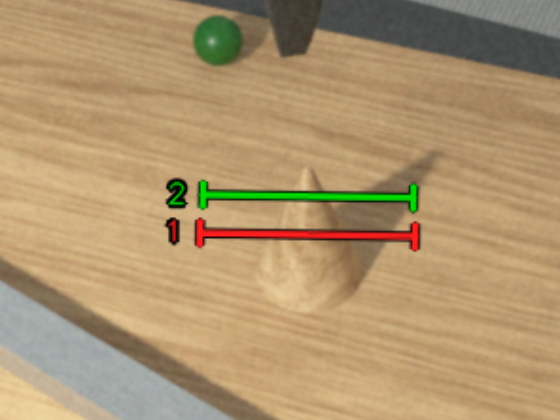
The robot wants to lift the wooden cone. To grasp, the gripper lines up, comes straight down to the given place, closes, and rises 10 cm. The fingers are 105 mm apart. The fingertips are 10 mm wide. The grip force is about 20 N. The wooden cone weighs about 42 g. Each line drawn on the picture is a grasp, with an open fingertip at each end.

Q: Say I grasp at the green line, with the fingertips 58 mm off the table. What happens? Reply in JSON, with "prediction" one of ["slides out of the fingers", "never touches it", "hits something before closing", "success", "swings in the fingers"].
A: {"prediction": "success"}
